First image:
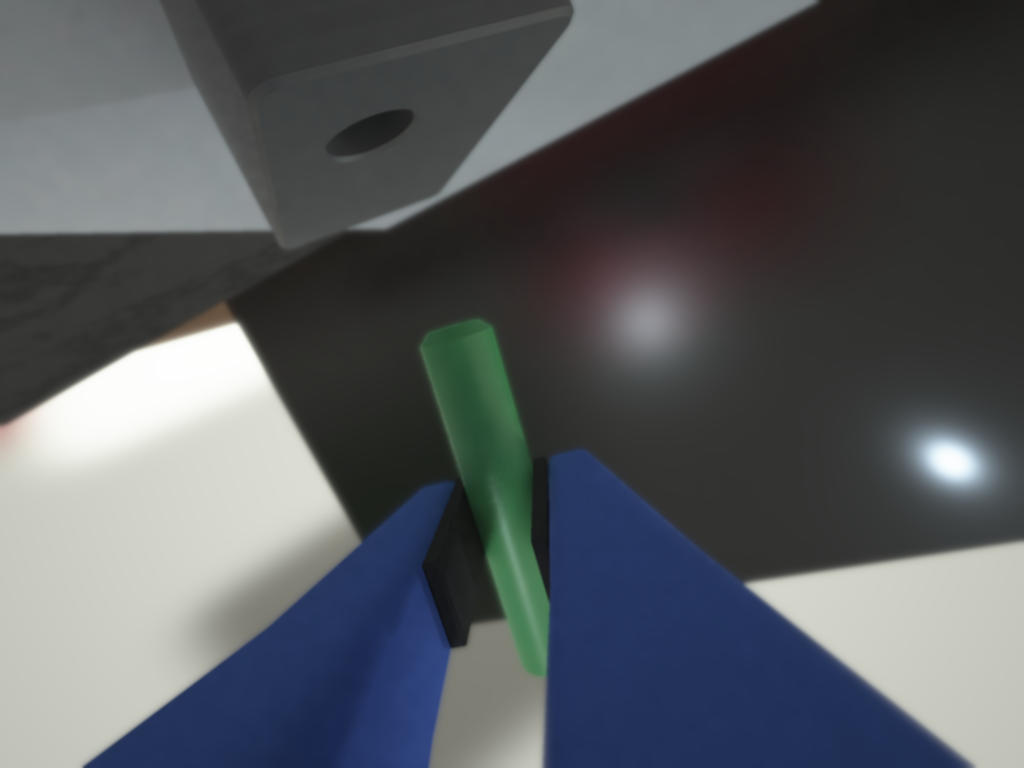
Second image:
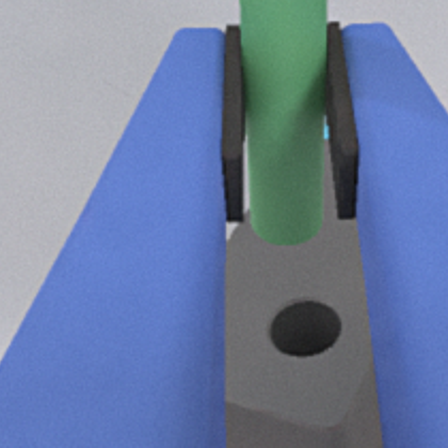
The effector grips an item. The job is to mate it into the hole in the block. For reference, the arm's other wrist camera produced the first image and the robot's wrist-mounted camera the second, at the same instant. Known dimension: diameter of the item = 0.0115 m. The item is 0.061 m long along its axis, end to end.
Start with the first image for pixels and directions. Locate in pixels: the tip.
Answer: (452, 325)
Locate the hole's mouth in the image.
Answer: (372, 137)
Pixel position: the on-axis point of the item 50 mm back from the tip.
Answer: (537, 605)
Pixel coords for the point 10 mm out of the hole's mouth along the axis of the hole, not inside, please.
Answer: (404, 206)
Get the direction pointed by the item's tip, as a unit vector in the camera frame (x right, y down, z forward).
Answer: [-0.27, -0.94, -0.19]
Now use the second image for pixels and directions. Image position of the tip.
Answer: (286, 225)
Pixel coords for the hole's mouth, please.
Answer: (304, 326)
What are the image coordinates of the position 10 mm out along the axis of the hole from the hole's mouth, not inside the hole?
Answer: (296, 294)
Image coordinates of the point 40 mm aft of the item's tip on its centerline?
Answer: (283, 26)
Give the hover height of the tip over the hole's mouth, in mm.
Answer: 28.3 mm
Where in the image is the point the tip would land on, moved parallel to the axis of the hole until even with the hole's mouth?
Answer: (310, 325)
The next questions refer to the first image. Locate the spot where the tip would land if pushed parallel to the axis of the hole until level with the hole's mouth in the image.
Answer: (366, 141)
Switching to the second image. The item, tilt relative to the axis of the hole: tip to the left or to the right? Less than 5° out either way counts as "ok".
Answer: Left
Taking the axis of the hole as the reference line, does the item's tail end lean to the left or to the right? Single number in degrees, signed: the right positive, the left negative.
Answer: 8
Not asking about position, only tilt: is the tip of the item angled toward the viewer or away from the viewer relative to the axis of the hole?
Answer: Away
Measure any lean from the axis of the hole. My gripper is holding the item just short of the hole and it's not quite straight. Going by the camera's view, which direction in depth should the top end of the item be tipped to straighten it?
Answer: Away from the camera
